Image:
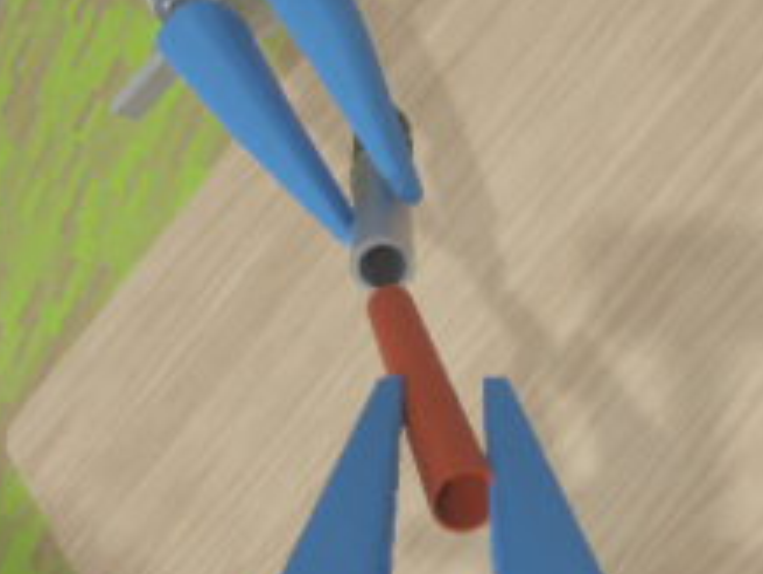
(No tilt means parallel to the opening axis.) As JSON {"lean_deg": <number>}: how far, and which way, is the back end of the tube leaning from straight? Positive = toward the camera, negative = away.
{"lean_deg": 7}

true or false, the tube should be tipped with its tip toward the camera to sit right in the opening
true

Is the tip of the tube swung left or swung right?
It's swung left.

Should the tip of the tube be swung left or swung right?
It should be swung right.

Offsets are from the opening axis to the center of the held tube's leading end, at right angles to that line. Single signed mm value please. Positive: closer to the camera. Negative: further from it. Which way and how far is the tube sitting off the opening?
-3.5

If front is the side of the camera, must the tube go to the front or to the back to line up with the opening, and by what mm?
To the front, 3.5 mm.

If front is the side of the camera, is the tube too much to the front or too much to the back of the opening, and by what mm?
Too much to the back, 3.5 mm.

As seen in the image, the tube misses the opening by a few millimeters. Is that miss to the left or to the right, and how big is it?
To the right, 1.7 mm
